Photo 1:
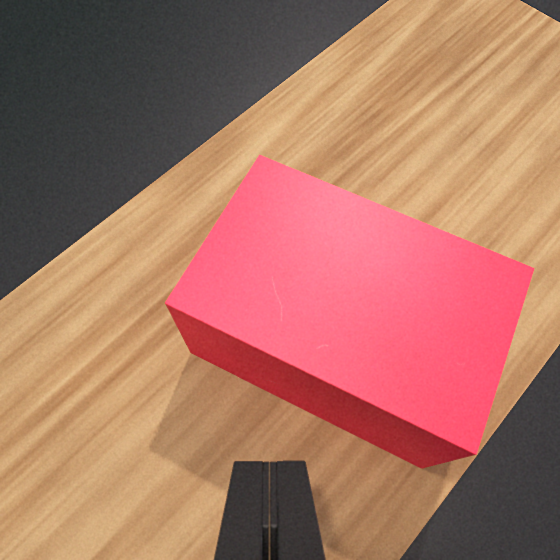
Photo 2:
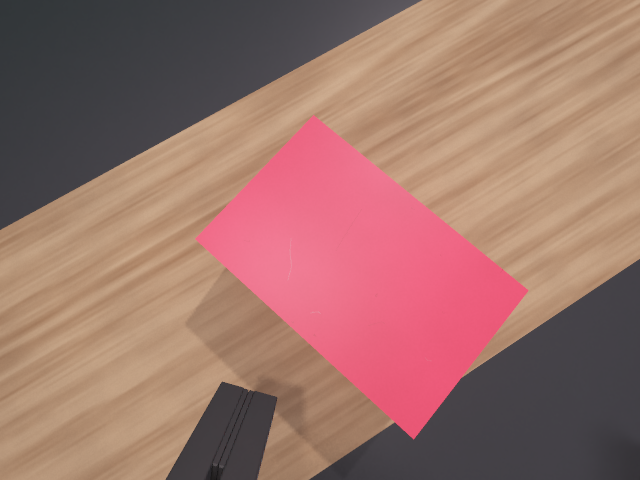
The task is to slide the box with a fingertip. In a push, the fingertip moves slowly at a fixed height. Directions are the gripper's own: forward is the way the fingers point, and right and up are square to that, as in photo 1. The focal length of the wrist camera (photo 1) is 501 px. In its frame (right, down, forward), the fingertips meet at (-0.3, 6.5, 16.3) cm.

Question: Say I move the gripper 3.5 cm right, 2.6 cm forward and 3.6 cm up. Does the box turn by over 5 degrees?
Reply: Yes.

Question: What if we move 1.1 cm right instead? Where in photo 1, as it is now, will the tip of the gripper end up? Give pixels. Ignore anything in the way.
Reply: (302, 480)

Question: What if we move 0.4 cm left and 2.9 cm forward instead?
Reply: (258, 435)

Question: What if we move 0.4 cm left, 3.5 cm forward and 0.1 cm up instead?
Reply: (259, 426)

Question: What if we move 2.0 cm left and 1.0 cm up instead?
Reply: (207, 453)

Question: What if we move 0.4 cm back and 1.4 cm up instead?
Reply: (269, 446)
